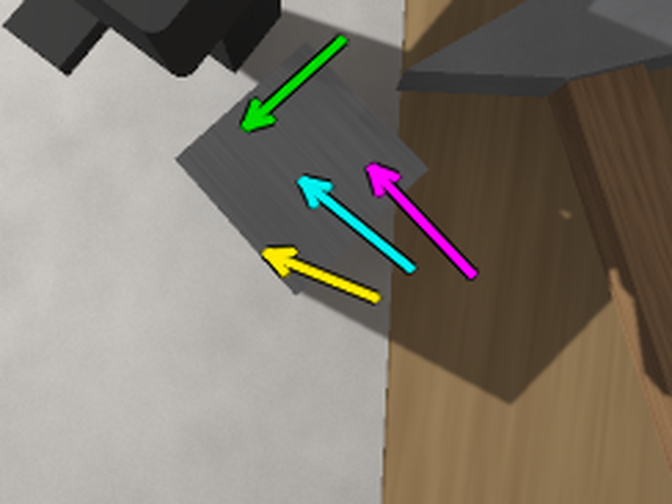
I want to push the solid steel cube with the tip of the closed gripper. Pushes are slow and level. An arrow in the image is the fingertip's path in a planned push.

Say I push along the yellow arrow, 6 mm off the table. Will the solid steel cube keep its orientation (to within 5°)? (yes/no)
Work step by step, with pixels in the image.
The push goes from (375, 297) to (268, 253).
In the image, it goes mostly left.
The center of mass is at (302, 174). Projected to the push's height, it's at (302, 181).
The push's line passes below the center of mass.
Pushing left, below the center of mass, turns it clockwise.
Answer: no
